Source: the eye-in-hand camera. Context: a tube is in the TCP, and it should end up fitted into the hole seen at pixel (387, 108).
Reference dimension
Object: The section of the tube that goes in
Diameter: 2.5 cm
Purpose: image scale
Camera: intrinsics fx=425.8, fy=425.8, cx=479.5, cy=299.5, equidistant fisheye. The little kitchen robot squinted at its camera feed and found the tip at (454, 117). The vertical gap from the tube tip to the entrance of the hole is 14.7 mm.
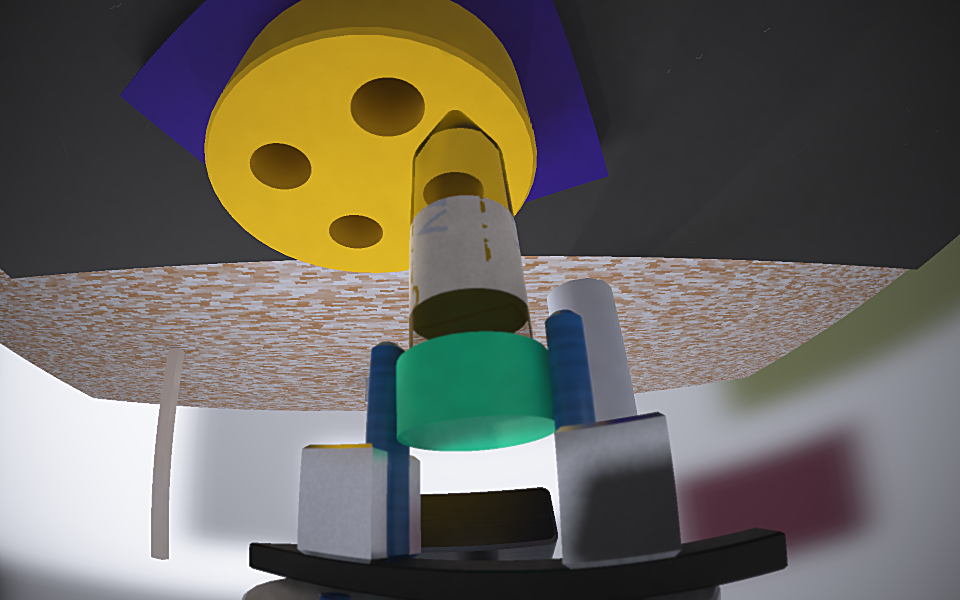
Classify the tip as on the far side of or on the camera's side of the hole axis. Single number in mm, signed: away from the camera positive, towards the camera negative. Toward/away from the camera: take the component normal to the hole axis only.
-6.8
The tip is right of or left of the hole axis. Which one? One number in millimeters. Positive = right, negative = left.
22.0
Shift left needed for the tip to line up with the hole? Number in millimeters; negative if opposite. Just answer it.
22.0
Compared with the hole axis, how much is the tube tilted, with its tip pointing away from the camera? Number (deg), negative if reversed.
2
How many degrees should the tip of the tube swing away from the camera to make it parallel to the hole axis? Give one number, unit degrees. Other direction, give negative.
-2
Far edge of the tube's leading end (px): (454, 125)
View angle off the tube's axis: 35°
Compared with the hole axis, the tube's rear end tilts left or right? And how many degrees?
Left, 1°
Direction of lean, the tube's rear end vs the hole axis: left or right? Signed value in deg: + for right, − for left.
-1
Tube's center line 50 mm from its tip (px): (463, 242)
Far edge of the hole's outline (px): (388, 136)
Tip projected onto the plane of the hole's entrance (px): (452, 92)
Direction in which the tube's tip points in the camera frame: [-0.08, -0.86, 0.50]
